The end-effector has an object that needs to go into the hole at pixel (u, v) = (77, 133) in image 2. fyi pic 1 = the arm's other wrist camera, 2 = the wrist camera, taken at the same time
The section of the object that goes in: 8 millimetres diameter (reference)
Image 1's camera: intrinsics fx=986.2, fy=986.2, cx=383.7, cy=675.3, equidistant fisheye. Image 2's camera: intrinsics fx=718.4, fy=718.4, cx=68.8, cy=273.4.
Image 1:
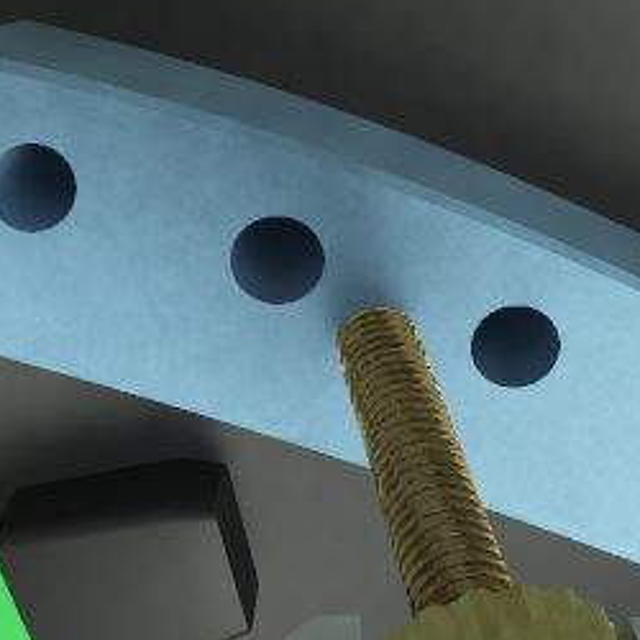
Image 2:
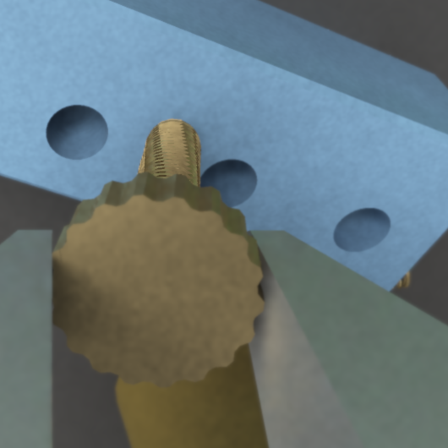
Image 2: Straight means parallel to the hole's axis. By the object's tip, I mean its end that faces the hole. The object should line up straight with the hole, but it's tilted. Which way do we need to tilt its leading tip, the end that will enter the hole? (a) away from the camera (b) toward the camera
b
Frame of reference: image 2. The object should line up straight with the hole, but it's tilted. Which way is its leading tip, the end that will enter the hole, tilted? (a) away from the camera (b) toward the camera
a
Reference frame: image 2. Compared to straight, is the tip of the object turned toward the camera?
No
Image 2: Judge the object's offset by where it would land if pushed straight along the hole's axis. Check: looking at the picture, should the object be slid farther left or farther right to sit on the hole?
Farther left
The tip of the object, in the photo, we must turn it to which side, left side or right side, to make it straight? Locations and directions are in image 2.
left
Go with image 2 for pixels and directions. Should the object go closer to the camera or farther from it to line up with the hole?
Closer
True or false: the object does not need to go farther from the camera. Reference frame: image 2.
True
